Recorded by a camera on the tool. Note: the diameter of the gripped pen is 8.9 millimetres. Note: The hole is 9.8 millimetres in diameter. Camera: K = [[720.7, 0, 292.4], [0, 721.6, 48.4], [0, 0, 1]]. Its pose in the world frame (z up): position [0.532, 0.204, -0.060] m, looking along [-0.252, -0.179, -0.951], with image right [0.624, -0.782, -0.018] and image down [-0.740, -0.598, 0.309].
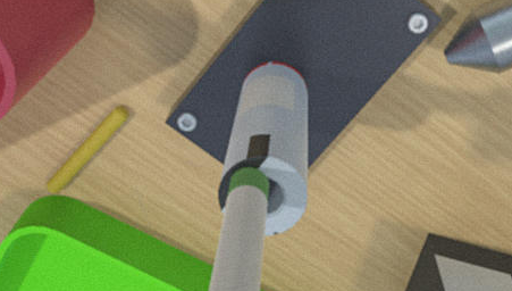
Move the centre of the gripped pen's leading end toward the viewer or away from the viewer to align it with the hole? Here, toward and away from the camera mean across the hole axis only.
Away
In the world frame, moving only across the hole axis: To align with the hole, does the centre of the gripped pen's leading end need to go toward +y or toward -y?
-y
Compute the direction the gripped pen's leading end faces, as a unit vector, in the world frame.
[-0.02, 0.00, -1.00]
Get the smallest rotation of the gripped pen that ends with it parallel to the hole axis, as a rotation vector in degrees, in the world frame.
[0, -1, 0]
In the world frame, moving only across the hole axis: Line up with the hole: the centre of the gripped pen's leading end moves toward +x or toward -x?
-x
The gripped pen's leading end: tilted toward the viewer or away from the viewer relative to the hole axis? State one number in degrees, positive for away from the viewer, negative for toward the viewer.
1
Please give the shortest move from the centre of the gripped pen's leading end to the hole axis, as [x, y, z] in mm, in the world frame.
[-1.3, -4.7, 0.0]
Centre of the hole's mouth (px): [262, 197]
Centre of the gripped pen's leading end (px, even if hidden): [249, 183]
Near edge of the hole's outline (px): [265, 179]
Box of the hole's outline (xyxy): [241, 179, 283, 216]
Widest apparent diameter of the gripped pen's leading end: 30 px
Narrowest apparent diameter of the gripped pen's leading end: 27 px
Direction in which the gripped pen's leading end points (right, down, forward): [0.01, -0.29, 0.96]
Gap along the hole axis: 0 mm
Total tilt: 1°
